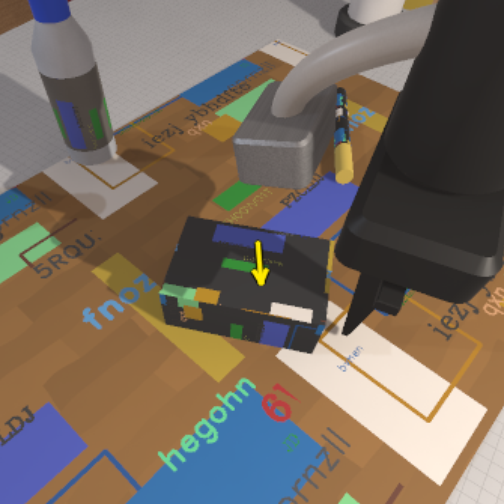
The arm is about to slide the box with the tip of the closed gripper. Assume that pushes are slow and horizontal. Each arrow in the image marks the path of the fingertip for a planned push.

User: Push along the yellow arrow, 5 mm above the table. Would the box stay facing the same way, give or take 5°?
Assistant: No.
